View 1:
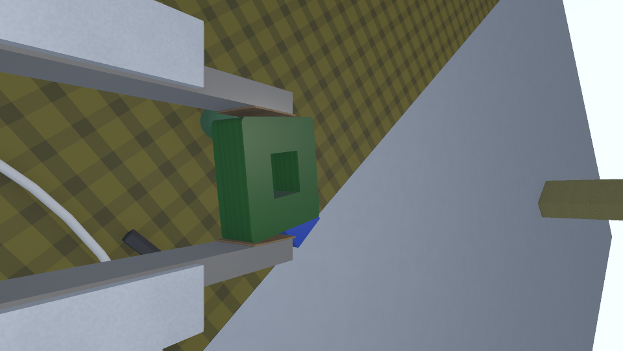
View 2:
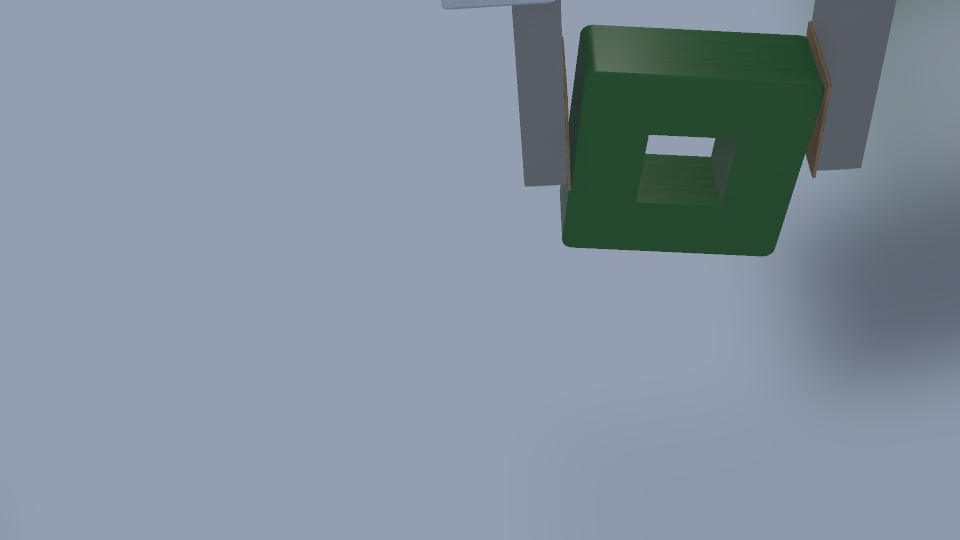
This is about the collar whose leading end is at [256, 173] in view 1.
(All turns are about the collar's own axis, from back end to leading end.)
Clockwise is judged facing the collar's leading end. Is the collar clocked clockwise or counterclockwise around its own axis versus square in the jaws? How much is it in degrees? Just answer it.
7 degrees clockwise
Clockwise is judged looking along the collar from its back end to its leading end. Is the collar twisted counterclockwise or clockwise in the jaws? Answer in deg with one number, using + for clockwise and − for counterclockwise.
-7
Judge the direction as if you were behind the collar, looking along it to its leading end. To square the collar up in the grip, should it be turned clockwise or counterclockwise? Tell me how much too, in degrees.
7 degrees clockwise
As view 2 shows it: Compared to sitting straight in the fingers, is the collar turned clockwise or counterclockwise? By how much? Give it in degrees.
7 degrees clockwise
